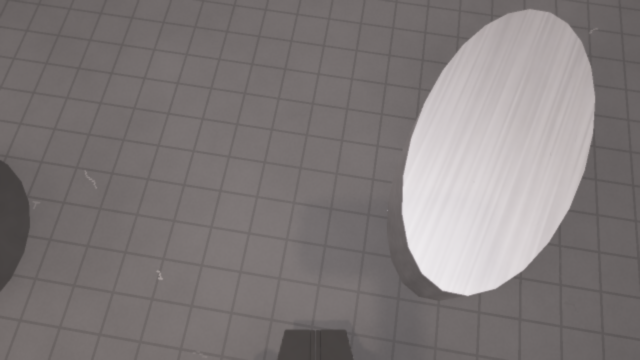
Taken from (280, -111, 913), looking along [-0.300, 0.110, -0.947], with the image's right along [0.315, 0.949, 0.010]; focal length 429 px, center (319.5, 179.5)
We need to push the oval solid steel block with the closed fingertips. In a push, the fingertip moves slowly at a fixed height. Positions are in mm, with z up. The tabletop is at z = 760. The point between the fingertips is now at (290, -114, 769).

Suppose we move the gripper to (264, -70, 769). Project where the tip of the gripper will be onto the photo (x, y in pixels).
(416, 235)

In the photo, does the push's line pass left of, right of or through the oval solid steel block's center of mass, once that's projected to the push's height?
Through it

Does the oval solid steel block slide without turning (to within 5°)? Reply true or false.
true

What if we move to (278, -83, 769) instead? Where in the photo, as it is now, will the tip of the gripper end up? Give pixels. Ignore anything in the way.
(395, 289)

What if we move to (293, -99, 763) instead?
(364, 352)

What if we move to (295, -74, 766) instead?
(438, 330)

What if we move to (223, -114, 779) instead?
(253, 155)
